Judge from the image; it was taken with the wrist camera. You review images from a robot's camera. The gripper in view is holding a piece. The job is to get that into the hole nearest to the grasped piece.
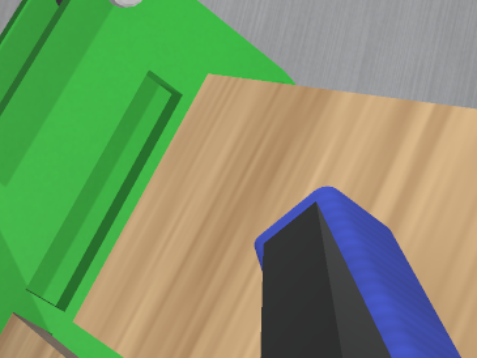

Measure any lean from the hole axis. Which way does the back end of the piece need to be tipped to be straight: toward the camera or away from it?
The back end needs to be tipped toward the camera.
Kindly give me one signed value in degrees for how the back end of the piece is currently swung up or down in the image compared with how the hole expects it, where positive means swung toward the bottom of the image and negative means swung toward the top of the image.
+2°
